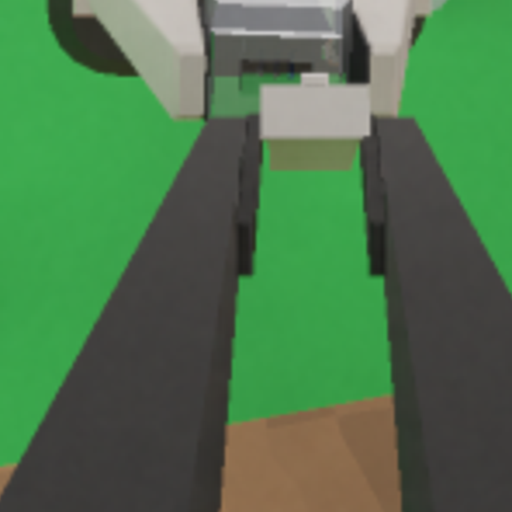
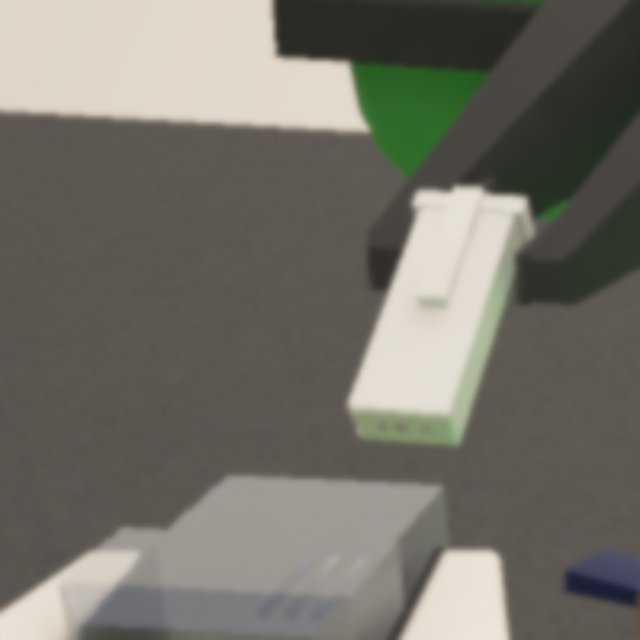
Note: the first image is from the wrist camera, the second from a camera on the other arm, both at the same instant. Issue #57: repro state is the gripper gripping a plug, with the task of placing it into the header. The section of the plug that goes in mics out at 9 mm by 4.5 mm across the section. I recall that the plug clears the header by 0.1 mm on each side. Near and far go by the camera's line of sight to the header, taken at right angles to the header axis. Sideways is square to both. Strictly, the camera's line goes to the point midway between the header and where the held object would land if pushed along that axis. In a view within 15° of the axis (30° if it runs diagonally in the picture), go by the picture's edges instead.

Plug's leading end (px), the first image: (310, 149)
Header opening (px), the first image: (275, 79)
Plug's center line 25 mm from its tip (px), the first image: (314, 113)
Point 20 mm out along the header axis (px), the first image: (271, 138)
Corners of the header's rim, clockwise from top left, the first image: (240, 59), (312, 62), (311, 98), (238, 95)
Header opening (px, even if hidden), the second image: (345, 552)
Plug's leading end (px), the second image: (402, 428)
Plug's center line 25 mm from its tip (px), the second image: (473, 223)
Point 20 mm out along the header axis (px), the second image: (435, 453)
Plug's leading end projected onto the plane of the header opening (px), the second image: (289, 543)
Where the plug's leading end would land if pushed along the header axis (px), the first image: (310, 76)
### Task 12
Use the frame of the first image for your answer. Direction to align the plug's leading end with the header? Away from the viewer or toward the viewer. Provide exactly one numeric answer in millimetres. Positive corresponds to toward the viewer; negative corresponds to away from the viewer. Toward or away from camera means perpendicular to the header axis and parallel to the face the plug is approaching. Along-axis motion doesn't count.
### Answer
-0.5
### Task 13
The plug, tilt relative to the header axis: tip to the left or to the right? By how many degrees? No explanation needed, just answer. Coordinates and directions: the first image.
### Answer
0.0°
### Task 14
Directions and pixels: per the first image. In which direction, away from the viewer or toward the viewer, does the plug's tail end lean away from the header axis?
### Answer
Toward
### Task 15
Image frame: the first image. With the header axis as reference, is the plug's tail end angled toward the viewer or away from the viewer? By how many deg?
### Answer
Toward, 30.0°
